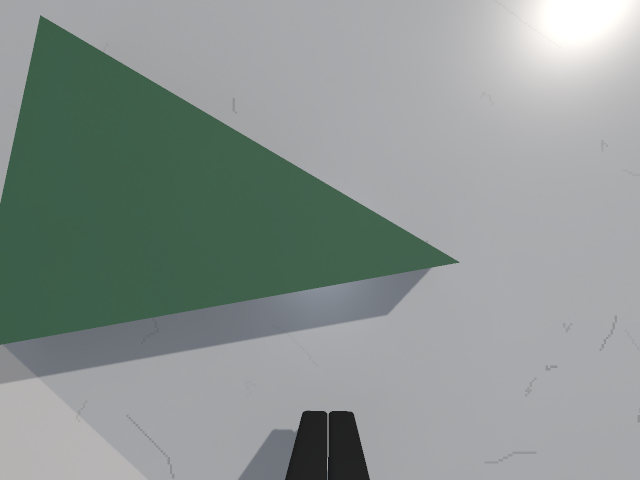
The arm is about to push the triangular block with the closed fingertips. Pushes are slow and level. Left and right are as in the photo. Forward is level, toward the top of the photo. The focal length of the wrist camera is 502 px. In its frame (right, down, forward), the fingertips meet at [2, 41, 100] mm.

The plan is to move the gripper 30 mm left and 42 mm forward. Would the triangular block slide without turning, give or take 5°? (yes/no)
yes
